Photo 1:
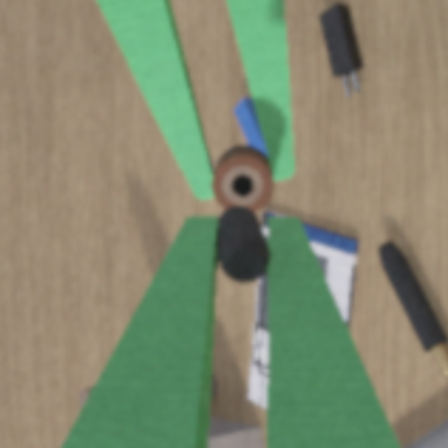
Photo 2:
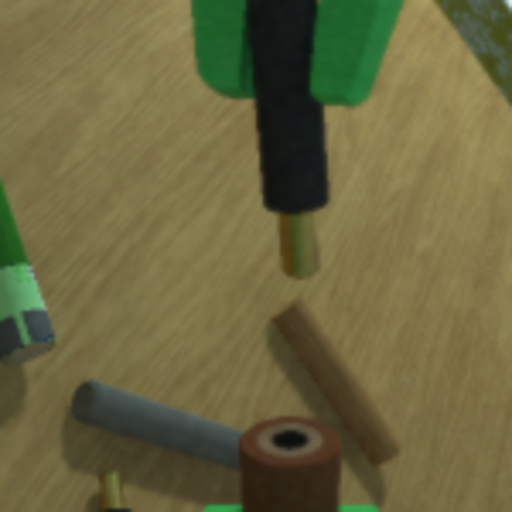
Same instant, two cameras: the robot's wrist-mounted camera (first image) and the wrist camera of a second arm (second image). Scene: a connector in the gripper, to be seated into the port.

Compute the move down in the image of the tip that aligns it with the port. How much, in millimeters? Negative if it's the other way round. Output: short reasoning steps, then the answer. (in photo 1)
Tip at (236, 218), port at (242, 185)
Gap along the axis ≈ 26.0 mm
Pushed straight in, it lands at (238, 199)
Its miss has a component of 13.7 px down in the image
Scale that way ≈ 3.92 px/mm
Offset = 13.7 / 3.92 = 3.5 mm
=> -3.5
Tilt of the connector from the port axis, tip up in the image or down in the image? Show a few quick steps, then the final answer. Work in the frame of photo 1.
Tip at (236, 218)
50 mm back along its center line: (246, 263)
If it were straight, that would be at (231, 273)
The difference has a component of 9.5 px up in the image
At about 5.56 px/mm, that's 9.5 / 5.56 = 1.7 mm
Its tail end leans asin(1.7 / 50) = 2° that way, so its tip points down in the image
=> down
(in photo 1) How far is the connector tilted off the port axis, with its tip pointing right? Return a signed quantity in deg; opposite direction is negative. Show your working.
Tip at (236, 218)
50 mm back along its center line: (246, 263)
If it were straight, that would be at (231, 273)
The difference has a component of 14.3 px right
At about 5.77 px/mm, that's 14.3 / 5.77 = 2.5 mm
Its tail end leans asin(2.5 / 50) = 3° that way, so its tip points left
=> -3
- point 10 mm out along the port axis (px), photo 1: (242, 191)
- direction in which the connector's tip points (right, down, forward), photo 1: [-0.05, -0.12, 0.99]
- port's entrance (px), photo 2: (289, 440)
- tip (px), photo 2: (301, 273)
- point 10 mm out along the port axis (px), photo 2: (288, 381)
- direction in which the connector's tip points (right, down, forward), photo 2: [0.06, 0.85, 0.53]
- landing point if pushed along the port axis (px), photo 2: (302, 429)
